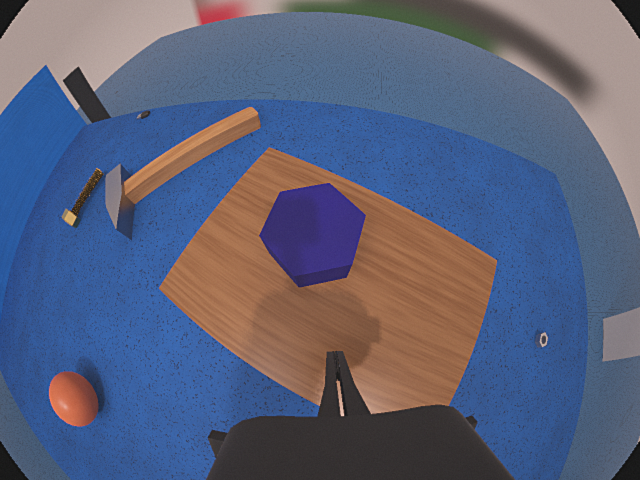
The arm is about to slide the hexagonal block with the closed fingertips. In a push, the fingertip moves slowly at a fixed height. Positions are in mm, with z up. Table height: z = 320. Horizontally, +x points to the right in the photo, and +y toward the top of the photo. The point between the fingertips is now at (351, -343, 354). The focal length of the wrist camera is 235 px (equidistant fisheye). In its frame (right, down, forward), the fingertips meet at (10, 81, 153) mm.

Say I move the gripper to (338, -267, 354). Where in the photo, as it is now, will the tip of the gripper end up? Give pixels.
(317, 254)

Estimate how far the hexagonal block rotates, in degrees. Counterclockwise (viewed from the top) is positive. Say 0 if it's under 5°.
0

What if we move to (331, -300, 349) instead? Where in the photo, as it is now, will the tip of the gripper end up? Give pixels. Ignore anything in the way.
(307, 296)

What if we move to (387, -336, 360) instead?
(385, 342)
